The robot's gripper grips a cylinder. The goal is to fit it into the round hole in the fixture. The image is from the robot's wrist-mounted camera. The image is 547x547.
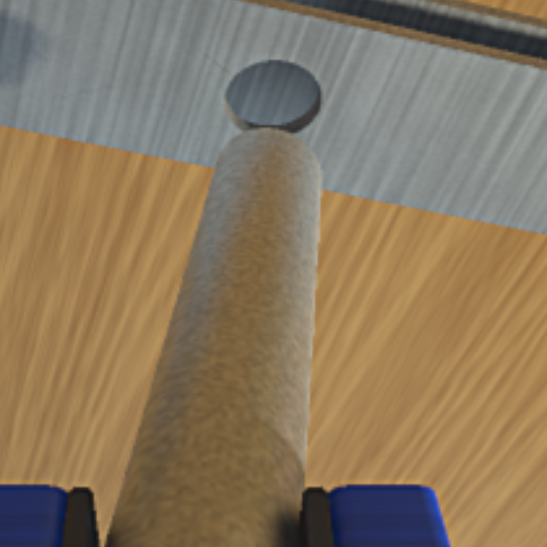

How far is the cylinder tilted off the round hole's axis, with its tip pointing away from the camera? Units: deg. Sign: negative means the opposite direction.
+14
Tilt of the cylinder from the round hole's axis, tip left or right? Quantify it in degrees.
Right, 8°
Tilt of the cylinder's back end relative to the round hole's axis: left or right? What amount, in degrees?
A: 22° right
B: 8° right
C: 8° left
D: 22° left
C
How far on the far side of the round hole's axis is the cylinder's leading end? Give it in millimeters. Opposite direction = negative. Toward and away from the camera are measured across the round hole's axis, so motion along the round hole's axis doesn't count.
-2.1
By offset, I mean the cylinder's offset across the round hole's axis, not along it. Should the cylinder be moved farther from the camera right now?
Yes
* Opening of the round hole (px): [273, 100]
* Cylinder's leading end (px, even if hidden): [269, 169]
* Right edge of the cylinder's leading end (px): [308, 168]
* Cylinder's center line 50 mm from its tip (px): [225, 422]
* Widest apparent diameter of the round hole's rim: 98 px
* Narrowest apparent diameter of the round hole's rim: 78 px
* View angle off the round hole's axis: 38°
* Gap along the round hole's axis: 19.5 mm
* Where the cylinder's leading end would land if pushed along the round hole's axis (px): [261, 92]
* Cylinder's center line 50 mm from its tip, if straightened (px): [304, 503]
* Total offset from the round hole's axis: 2.8 mm
